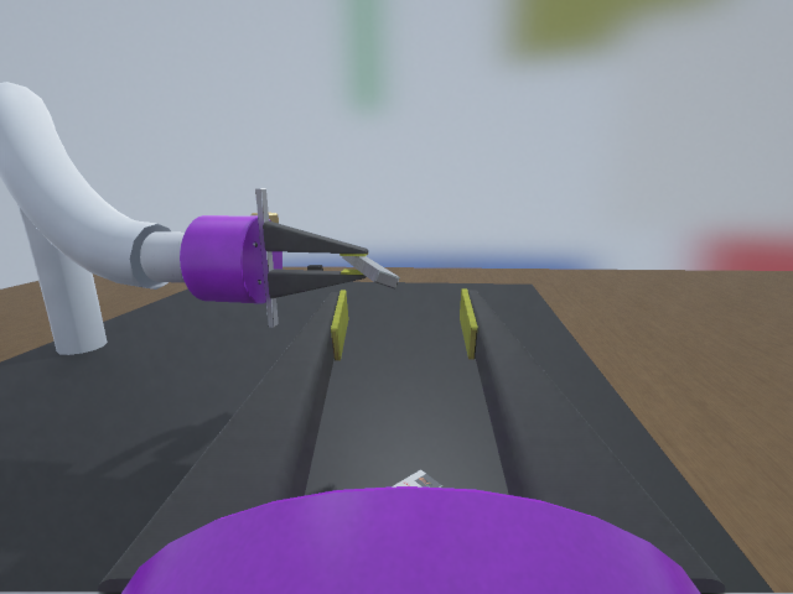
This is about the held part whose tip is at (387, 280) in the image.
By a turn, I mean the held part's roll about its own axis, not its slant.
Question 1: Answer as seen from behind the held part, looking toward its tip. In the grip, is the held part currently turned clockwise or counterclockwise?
counterclockwise

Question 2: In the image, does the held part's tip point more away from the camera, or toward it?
toward

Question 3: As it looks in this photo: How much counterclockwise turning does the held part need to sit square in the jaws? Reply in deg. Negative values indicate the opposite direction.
23.5
